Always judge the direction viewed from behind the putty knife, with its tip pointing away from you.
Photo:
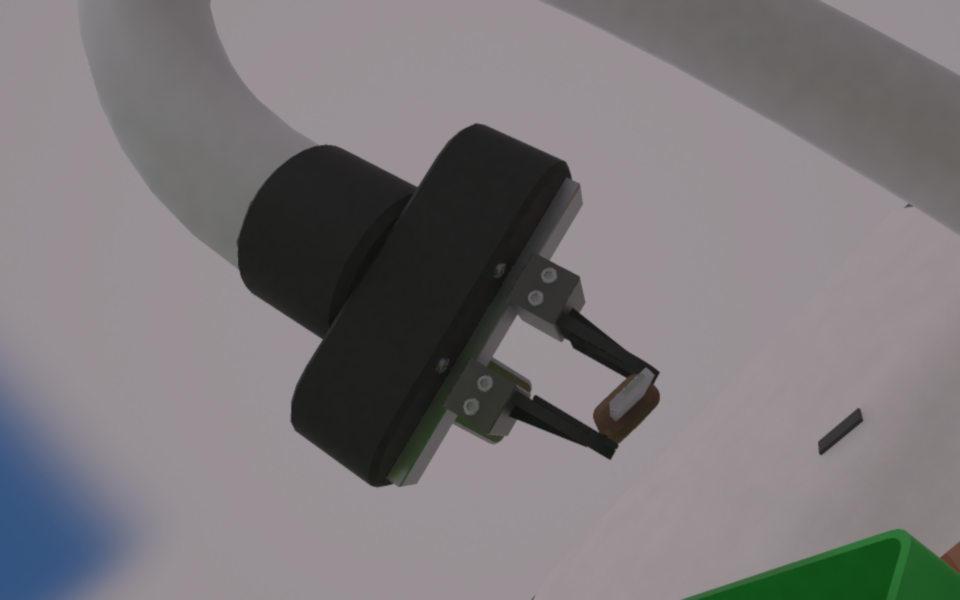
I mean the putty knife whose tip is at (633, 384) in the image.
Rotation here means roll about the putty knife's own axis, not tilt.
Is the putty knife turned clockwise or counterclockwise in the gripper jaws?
Counterclockwise
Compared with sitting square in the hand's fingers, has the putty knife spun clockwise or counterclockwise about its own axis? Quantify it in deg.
Counterclockwise, 16 degrees
